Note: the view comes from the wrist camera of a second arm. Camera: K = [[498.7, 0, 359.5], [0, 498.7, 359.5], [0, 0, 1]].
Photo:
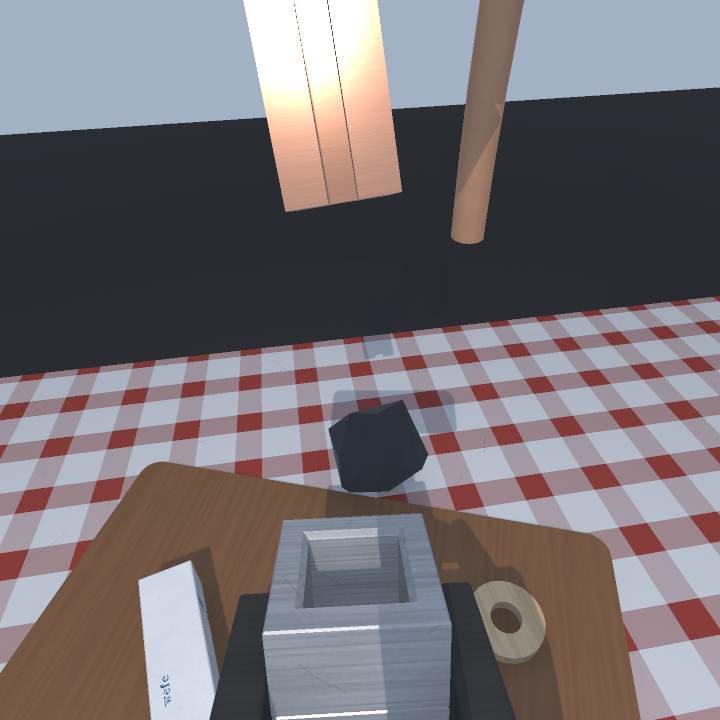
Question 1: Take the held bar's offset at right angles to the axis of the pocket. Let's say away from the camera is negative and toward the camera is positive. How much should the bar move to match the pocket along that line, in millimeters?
+5.7 mm
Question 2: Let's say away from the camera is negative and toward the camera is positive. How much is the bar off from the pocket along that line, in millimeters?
-5.7 mm
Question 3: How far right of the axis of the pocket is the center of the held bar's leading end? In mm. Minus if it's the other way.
+0.7
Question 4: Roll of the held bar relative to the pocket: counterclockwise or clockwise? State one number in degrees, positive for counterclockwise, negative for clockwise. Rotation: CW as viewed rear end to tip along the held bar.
0
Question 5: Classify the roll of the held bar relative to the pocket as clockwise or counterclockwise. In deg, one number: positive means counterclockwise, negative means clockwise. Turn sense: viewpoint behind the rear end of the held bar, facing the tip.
0
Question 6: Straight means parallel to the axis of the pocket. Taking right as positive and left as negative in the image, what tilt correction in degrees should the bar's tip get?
-7°
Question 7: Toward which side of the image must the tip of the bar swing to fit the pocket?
Left
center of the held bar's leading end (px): (343,202)
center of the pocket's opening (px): (354,563)
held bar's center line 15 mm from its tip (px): (329,115)
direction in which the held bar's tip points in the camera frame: [0.16, 0.94, 0.29]
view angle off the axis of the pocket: 51°
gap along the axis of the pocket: 76.5 mm
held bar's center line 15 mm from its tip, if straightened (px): (339,114)
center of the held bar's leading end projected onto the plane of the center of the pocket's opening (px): (357,546)
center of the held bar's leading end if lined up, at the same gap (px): (339,202)
